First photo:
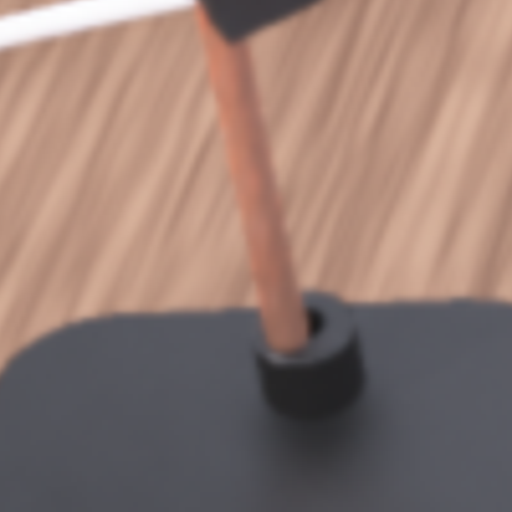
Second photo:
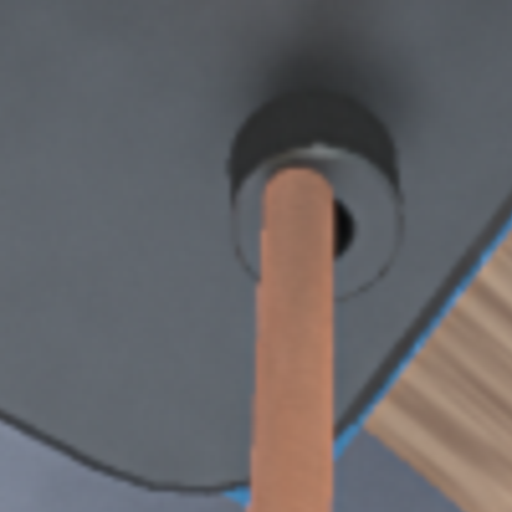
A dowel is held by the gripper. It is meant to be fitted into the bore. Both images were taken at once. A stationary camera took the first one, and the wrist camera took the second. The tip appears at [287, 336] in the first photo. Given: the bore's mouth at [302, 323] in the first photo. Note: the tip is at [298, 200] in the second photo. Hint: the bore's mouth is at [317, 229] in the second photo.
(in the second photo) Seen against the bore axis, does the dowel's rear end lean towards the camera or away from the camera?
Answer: Towards
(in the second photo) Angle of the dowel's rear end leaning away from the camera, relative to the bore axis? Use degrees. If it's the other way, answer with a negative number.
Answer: -2
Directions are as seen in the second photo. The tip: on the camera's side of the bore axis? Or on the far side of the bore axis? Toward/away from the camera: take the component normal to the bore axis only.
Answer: Camera's side
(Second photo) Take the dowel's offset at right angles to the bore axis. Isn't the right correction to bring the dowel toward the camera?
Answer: No
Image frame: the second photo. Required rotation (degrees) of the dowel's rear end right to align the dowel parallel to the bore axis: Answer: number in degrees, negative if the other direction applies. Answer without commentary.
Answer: +2
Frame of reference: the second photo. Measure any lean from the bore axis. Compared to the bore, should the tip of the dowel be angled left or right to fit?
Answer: Left.
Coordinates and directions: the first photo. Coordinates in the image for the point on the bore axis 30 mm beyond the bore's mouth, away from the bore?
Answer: [257, 88]
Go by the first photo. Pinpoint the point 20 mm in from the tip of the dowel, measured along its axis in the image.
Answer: [256, 187]
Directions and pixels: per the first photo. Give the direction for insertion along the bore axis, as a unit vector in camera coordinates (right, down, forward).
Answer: [0.10, 0.78, 0.62]
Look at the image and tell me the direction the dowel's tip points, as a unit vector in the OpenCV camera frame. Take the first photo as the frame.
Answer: [0.10, 0.75, 0.65]
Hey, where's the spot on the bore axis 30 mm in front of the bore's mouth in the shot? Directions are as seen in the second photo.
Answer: [334, 508]
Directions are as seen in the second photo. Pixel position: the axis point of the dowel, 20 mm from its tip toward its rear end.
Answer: [294, 367]
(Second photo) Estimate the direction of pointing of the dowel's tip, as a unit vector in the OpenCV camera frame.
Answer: [-0.05, -0.60, 0.80]
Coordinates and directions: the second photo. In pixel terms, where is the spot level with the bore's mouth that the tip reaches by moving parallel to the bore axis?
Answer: [298, 196]
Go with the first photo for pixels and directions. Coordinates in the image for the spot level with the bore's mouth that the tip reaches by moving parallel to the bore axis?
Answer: [288, 339]
